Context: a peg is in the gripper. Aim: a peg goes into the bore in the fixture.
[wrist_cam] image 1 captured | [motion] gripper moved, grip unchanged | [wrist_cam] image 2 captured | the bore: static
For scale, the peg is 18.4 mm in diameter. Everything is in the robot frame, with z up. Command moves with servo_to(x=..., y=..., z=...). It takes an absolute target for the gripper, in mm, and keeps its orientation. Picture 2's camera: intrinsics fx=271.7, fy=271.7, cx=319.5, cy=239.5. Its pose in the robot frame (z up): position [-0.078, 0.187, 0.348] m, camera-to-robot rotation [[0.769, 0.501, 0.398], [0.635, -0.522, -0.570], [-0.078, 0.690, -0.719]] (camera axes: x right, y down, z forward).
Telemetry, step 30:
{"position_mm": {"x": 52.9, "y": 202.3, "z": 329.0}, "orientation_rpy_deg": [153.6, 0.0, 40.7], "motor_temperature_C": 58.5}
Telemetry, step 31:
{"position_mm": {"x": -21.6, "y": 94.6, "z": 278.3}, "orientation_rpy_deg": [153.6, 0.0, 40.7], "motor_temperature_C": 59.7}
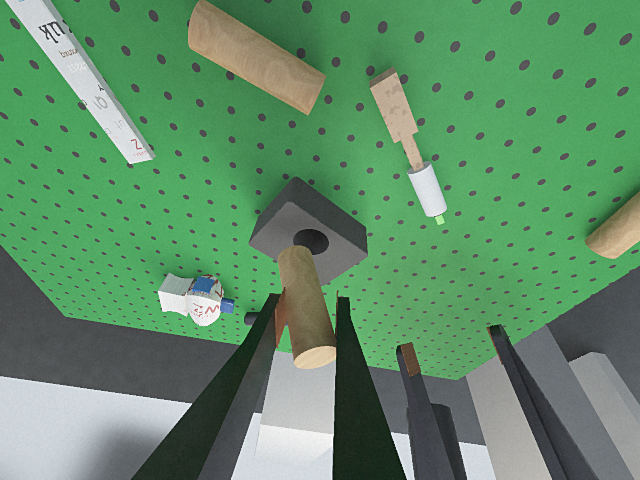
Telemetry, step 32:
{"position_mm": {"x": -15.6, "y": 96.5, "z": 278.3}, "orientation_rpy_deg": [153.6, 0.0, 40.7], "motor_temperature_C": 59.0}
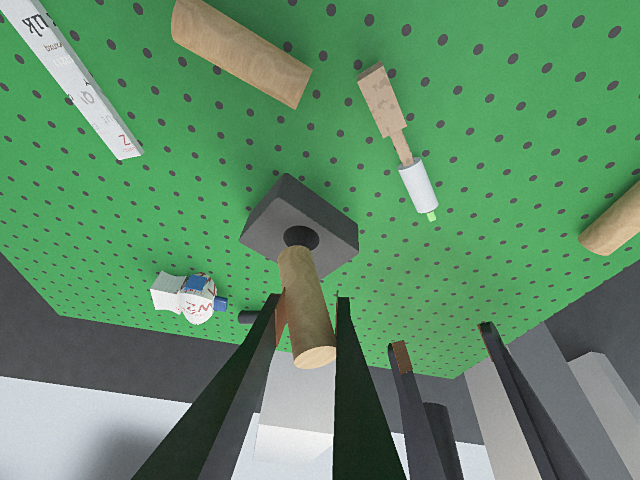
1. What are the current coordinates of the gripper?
{"x": -15.6, "y": 96.5, "z": 278.3}
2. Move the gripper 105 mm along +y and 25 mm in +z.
servo_to(x=-15.6, y=201.5, z=303.3)
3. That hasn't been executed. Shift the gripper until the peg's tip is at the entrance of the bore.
servo_to(x=-10.4, y=90.5, z=255.5)
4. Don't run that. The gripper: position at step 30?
{"x": 52.9, "y": 202.3, "z": 329.0}
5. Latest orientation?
[153.6, 0.0, 40.7]
